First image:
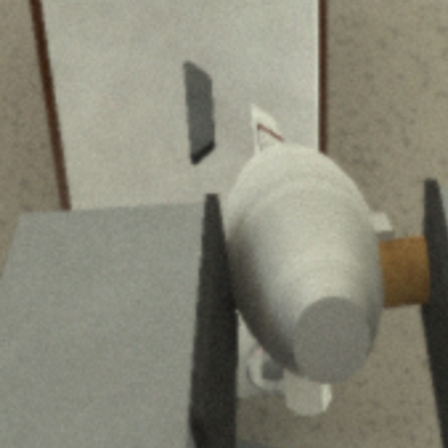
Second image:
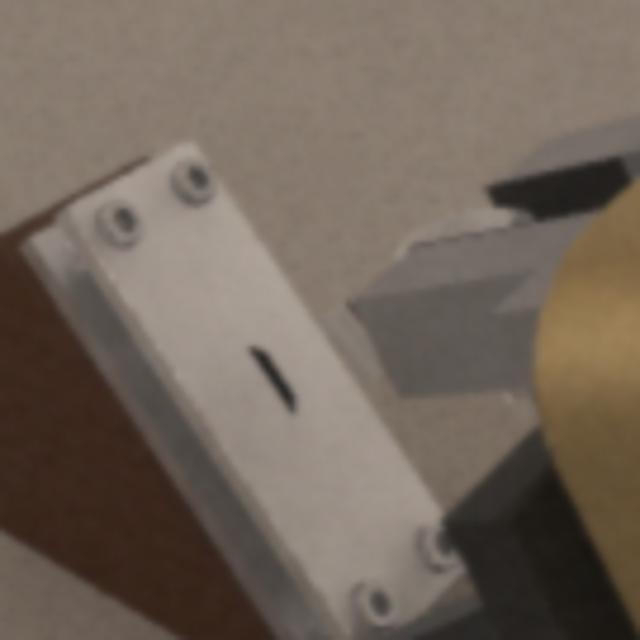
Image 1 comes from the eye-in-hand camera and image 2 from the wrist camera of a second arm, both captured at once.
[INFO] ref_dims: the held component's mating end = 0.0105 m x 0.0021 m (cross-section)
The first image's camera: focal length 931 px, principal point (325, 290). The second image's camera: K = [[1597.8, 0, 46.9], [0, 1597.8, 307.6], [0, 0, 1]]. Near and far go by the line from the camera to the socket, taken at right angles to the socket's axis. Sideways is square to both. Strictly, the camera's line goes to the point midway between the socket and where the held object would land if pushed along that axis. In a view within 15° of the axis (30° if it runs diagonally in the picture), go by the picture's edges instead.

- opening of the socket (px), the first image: (200, 114)
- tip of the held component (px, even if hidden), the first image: (265, 153)
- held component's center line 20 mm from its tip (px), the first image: (297, 243)
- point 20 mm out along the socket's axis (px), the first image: (209, 193)
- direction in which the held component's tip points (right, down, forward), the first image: [-0.18, -0.48, 0.86]
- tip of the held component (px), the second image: (343, 350)
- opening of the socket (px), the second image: (275, 378)
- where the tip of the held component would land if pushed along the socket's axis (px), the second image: (309, 370)
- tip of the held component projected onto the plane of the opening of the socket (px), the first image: (258, 127)

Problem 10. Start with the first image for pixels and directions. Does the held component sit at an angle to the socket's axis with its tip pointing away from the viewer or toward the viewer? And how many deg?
1° away

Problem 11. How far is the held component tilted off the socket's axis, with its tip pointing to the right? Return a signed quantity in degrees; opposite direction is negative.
-1

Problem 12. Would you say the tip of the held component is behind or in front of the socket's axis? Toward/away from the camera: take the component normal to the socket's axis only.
behind

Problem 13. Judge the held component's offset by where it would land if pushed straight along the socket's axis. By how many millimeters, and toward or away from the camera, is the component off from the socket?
2.5 mm away from the camera.

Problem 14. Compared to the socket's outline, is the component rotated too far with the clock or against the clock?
against

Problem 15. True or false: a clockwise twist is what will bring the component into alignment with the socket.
True
